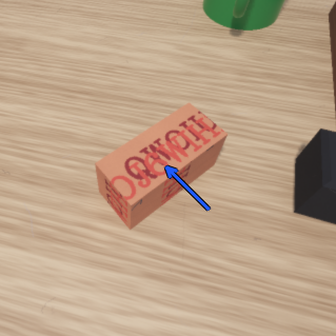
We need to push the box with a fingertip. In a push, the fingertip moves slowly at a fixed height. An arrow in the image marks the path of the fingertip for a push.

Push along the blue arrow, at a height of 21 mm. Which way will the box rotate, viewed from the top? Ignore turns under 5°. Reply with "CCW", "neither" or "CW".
neither
